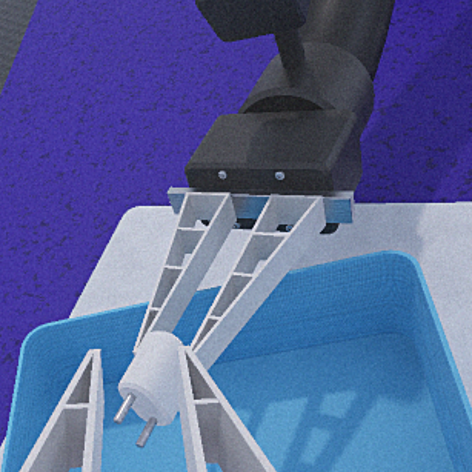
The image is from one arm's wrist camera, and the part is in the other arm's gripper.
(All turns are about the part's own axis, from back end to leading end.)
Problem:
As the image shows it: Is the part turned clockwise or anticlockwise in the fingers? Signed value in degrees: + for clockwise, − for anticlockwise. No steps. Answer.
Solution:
-17.2

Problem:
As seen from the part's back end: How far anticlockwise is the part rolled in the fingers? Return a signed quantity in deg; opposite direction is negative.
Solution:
-17.2

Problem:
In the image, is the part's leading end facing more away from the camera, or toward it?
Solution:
toward
